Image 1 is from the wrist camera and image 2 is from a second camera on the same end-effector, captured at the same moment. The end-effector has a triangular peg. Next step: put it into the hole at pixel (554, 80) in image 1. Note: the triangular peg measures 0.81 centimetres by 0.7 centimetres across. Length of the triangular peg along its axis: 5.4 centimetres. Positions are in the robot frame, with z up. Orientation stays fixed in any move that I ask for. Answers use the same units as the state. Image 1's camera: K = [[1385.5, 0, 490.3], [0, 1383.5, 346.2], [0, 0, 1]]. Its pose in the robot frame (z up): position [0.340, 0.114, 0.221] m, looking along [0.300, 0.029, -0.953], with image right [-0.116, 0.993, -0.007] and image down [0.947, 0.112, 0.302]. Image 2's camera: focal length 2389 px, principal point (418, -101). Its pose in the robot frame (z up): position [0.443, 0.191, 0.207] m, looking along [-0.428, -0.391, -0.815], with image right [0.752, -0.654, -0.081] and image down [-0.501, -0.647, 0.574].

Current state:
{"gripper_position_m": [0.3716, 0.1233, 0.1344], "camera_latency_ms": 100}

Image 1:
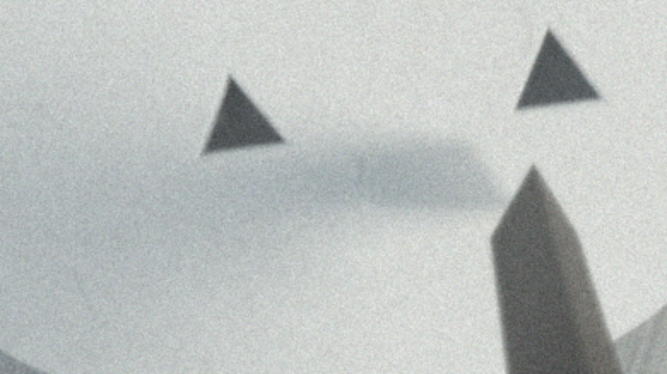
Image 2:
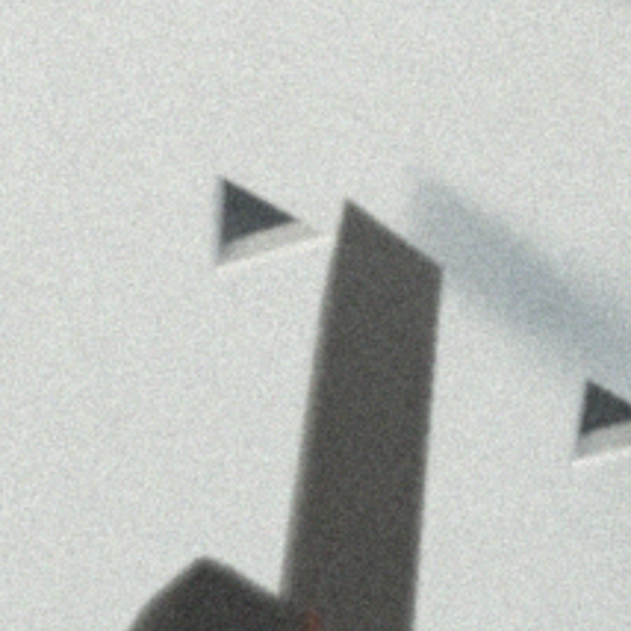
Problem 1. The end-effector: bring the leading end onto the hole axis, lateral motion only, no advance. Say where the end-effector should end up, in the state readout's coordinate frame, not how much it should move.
[0.3607, 0.1241, 0.1344]
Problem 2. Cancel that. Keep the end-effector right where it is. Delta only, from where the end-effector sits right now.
[0.0000, 0.0000, 0.0000]
